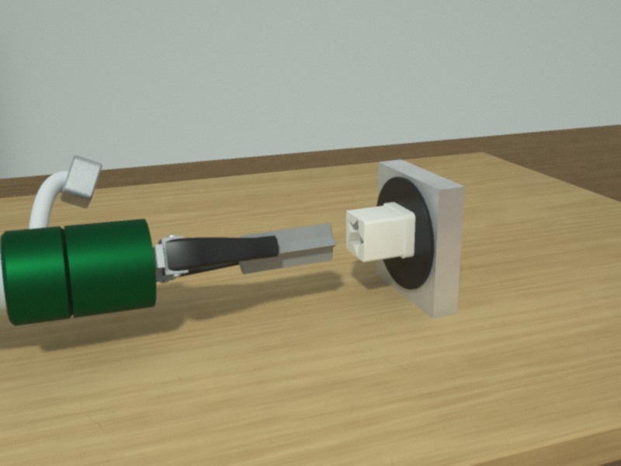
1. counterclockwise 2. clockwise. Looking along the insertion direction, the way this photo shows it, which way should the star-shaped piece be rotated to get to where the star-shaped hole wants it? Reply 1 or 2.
2
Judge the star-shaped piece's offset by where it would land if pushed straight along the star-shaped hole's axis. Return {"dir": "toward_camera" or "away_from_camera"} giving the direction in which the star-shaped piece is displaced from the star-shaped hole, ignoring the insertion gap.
{"dir": "toward_camera"}
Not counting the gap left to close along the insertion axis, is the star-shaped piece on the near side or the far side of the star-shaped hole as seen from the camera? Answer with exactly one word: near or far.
near
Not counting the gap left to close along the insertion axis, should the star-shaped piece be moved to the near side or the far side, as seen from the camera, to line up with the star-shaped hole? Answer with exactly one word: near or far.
far
